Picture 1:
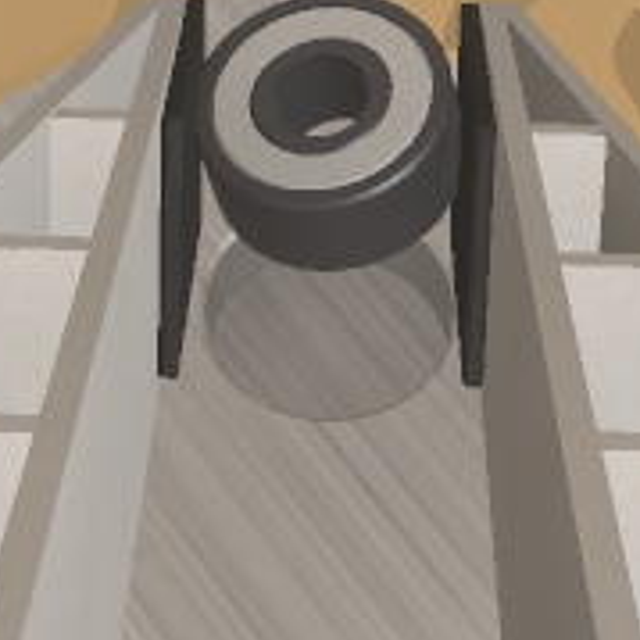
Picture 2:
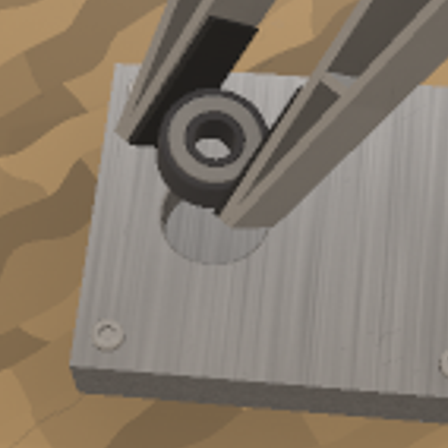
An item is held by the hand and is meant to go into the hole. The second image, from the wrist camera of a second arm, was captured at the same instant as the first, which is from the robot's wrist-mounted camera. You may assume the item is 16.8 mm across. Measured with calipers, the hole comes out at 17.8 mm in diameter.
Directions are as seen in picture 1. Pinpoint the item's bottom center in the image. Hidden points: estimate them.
[338, 160]

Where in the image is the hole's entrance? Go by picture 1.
[329, 304]

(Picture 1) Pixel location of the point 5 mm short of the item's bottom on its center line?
[326, 116]

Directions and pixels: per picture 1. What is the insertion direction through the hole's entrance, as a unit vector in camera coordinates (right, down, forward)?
[-0.04, 0.65, 0.76]

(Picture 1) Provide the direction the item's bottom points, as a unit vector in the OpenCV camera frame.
[0.14, 0.63, 0.76]

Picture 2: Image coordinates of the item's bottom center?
[210, 157]

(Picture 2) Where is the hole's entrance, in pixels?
[215, 214]

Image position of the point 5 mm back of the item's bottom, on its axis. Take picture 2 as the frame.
[213, 145]

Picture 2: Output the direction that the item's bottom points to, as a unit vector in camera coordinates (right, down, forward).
[-0.11, 0.30, 0.95]

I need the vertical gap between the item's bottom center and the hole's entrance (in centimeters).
1.9 cm

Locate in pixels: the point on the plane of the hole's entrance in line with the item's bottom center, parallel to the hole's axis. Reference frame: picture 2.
[215, 211]

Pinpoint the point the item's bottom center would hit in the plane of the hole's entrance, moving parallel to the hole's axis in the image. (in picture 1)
[332, 310]

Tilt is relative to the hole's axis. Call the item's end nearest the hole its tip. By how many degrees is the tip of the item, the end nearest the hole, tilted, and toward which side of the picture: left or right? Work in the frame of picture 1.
10° to the right

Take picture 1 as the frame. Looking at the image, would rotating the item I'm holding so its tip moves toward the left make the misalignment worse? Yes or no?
No
